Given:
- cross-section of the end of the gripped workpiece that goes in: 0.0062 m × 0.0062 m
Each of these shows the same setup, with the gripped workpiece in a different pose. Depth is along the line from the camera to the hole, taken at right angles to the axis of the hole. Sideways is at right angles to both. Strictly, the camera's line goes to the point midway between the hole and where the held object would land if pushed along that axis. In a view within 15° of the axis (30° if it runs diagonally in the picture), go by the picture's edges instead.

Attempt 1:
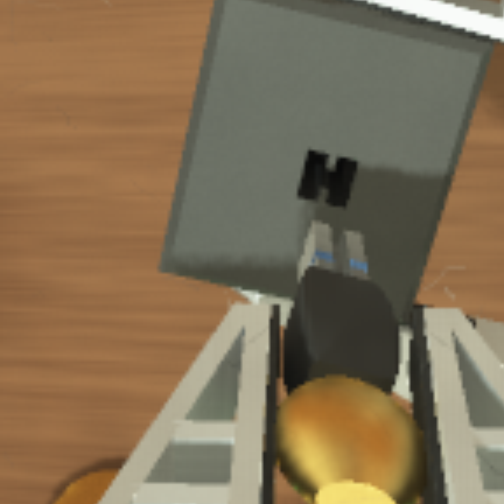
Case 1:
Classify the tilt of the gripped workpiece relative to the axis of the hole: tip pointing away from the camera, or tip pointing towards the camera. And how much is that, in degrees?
0°
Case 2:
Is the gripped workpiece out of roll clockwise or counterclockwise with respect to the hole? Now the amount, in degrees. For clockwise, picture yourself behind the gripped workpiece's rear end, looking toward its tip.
3° clockwise
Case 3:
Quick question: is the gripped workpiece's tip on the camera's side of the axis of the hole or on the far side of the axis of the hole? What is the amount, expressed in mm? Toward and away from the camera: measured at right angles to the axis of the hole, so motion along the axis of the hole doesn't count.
2.3 mm to the far side
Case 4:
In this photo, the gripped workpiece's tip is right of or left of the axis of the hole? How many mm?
0.3 mm left
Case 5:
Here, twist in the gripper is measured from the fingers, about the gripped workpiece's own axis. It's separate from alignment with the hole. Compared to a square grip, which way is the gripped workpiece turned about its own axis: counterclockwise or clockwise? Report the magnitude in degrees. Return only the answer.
16° clockwise
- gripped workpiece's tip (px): (329, 248)
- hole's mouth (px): (327, 179)
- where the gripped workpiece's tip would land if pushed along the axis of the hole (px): (326, 195)
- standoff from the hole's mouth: 19.0 mm

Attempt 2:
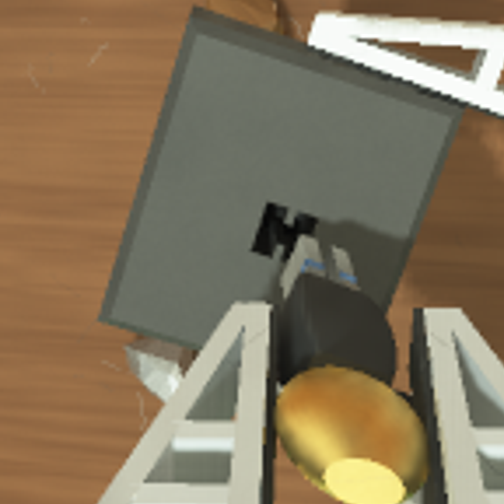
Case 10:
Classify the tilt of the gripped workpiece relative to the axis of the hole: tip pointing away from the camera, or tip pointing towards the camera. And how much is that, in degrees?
2° towards
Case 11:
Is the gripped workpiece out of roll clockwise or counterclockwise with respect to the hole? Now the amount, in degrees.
4° clockwise
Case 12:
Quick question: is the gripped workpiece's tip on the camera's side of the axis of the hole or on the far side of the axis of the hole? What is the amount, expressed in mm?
1.8 mm to the far side
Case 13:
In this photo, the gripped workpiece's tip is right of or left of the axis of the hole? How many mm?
3.0 mm right
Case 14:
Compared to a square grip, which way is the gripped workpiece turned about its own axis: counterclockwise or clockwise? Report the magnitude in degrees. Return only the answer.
22° clockwise
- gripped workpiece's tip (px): (313, 264)
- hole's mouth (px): (284, 234)
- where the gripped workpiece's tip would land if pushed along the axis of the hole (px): (309, 243)
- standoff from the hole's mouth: 9.4 mm

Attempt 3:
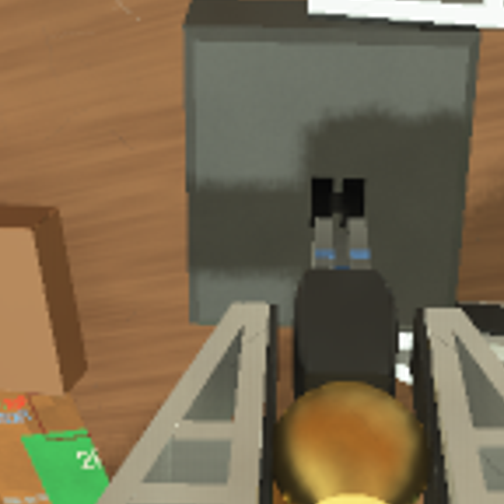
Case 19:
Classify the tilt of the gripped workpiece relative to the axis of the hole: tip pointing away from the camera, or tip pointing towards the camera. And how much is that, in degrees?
0°
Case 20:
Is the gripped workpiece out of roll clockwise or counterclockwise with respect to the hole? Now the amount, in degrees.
0°
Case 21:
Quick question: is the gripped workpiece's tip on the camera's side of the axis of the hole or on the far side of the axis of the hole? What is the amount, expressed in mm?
0.0 mm
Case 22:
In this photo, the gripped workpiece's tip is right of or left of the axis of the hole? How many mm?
0.0 mm
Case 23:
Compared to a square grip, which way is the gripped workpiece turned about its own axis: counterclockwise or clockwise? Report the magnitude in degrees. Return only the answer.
0°
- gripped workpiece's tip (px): (339, 240)
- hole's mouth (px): (337, 203)
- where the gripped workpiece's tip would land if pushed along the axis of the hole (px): (337, 203)
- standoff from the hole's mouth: 11.7 mm

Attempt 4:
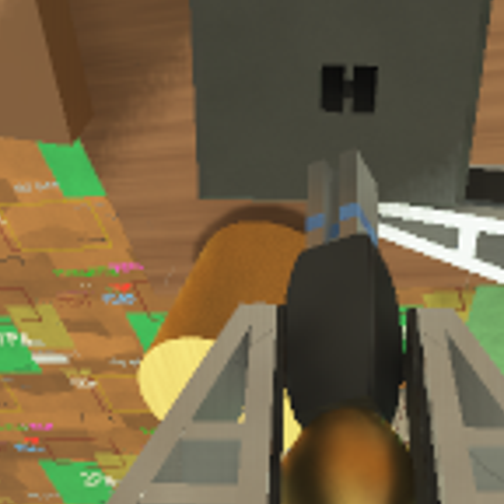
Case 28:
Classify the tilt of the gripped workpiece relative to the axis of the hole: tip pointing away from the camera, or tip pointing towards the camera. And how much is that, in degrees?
4° towards
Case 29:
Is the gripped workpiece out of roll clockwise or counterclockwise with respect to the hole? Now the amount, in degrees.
26° counterclockwise
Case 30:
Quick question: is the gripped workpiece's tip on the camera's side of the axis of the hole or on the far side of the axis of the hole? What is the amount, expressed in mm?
1.0 mm to the far side
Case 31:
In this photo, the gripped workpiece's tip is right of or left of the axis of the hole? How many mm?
1.0 mm left
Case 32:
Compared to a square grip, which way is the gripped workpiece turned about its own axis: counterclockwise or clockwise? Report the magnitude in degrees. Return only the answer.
26° counterclockwise
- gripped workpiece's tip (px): (342, 173)
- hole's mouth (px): (348, 89)
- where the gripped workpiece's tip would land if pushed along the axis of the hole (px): (341, 96)
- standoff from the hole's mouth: 16.3 mm

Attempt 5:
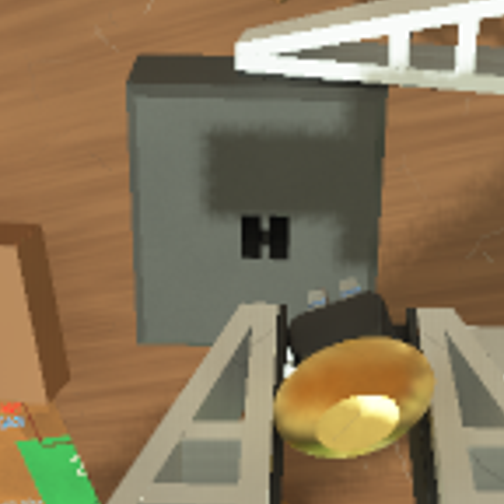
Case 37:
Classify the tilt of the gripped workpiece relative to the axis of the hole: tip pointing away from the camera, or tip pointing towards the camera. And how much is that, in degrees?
18° away
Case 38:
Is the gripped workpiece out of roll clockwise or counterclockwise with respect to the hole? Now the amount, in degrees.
21° counterclockwise
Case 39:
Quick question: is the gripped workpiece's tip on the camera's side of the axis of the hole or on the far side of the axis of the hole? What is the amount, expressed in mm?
4.5 mm to the camera's side
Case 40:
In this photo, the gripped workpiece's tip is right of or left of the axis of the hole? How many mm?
10.2 mm right
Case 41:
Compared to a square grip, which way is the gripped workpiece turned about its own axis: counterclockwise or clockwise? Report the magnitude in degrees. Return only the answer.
21° counterclockwise
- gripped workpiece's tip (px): (339, 307)
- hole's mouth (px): (265, 237)
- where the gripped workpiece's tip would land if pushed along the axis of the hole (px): (335, 211)
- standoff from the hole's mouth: 30.4 mm

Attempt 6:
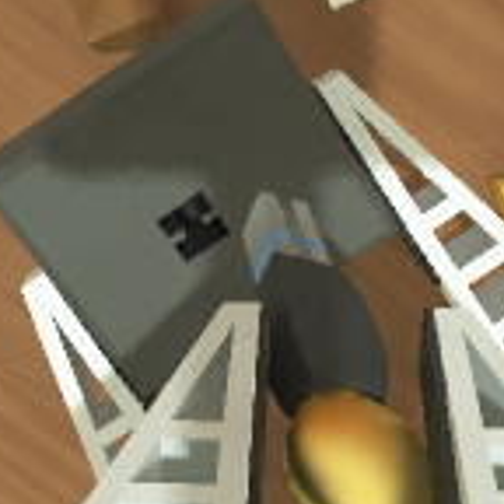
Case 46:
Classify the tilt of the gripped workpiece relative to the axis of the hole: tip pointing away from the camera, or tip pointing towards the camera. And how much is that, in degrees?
13° towards
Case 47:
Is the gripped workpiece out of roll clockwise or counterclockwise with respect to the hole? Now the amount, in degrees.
38° counterclockwise
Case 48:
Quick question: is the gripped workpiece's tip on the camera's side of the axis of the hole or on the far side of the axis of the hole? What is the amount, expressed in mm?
0.8 mm to the camera's side
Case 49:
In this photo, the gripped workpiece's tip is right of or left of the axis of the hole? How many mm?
9.7 mm right
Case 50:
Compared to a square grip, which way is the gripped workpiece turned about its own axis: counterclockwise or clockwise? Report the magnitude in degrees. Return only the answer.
21° clockwise
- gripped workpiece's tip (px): (273, 217)
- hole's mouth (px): (193, 227)
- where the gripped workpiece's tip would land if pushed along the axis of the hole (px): (258, 190)
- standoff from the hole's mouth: 12.1 mm

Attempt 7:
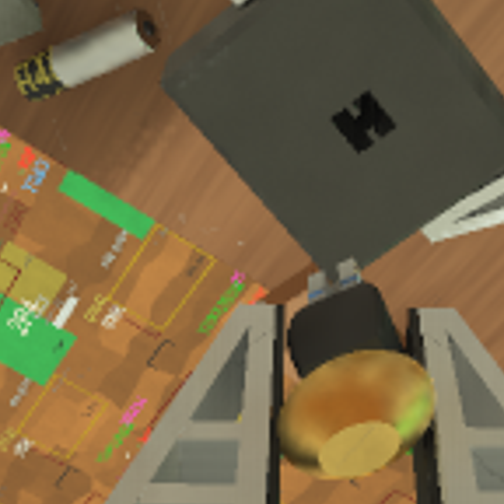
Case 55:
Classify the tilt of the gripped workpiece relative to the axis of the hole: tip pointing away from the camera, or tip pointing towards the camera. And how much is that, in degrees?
13° away
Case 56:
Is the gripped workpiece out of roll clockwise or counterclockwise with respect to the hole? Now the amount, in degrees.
15° clockwise
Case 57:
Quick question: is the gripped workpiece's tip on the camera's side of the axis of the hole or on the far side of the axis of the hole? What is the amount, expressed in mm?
8.8 mm to the far side
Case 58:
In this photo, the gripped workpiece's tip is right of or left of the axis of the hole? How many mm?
5.0 mm left
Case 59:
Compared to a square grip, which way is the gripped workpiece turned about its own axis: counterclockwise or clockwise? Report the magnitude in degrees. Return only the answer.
25° counterclockwise
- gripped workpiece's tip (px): (339, 289)
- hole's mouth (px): (363, 123)
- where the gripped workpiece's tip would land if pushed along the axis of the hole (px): (334, 181)
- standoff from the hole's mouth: 35.2 mm

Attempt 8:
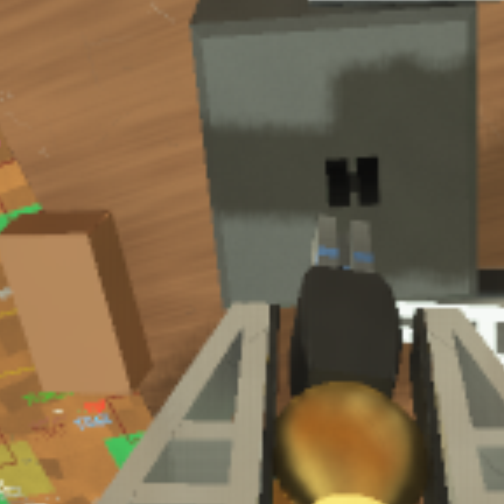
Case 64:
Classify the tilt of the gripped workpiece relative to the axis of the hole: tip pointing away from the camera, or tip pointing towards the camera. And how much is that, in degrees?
1° away
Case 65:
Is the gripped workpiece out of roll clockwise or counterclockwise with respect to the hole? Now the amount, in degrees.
13° clockwise
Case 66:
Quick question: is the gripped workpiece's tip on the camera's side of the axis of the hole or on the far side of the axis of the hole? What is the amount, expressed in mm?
0.0 mm
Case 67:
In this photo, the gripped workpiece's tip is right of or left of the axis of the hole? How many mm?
2.0 mm left
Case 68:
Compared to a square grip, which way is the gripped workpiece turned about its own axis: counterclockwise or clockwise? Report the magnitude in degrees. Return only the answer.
8° clockwise
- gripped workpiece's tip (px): (339, 240)
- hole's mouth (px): (353, 182)
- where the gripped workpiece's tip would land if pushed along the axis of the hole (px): (338, 182)
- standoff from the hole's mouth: 18.2 mm
